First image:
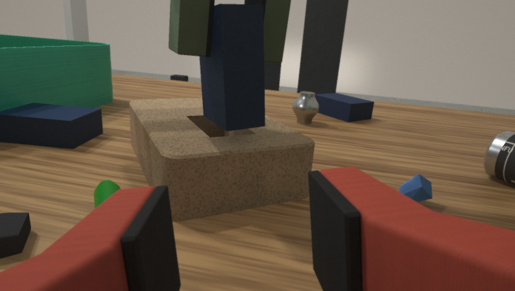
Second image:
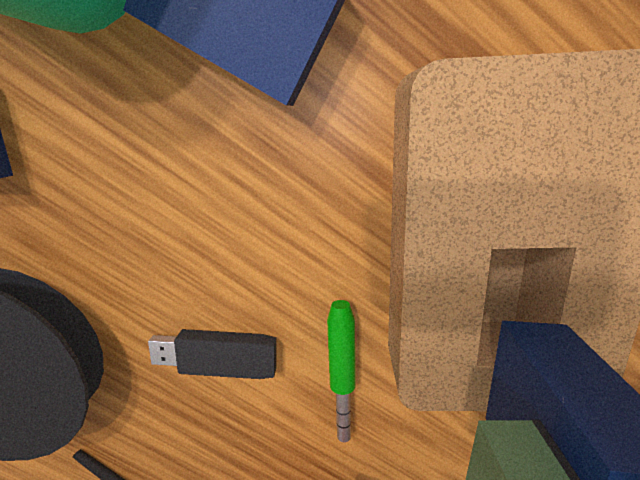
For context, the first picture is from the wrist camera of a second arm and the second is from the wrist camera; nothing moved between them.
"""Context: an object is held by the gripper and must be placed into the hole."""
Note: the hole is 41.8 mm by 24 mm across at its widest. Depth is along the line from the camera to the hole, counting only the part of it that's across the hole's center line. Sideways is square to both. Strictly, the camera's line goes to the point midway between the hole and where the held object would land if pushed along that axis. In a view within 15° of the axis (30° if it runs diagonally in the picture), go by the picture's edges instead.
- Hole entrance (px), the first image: x=218, y=124
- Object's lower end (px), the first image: x=232, y=120
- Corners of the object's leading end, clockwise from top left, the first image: x=203, y=115, x=236, y=112, x=265, y=126, x=226, y=131
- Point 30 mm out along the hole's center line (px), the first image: x=220, y=67
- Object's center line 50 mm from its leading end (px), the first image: x=227, y=9
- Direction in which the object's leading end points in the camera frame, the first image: [0.02, 0.96, 0.29]
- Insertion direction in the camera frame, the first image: [-0.07, 0.95, 0.31]
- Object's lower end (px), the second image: x=523, y=373
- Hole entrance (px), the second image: x=523, y=310
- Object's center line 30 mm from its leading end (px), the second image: x=577, y=456
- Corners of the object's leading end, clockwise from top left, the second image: x=501, y=320, x=566, y=324, x=544, y=423, x=485, y=418
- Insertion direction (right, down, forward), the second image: [0.05, -0.34, 0.94]
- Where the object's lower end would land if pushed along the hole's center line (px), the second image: x=513, y=359
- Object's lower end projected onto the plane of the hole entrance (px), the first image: x=231, y=134
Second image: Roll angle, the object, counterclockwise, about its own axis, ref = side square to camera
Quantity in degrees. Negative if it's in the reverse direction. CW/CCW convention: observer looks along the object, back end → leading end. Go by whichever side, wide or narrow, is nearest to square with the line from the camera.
-36
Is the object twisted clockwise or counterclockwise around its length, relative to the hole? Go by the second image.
Clockwise
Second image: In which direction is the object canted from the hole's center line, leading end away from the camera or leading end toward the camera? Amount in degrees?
Away, 5°
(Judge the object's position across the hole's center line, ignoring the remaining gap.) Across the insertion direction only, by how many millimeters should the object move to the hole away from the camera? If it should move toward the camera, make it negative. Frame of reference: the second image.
-14.2 mm
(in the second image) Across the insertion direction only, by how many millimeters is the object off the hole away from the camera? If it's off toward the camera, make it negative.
+14.2 mm
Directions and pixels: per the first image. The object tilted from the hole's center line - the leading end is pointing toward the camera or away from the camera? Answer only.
Toward
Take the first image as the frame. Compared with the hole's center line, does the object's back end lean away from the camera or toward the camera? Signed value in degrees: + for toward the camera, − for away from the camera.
-2
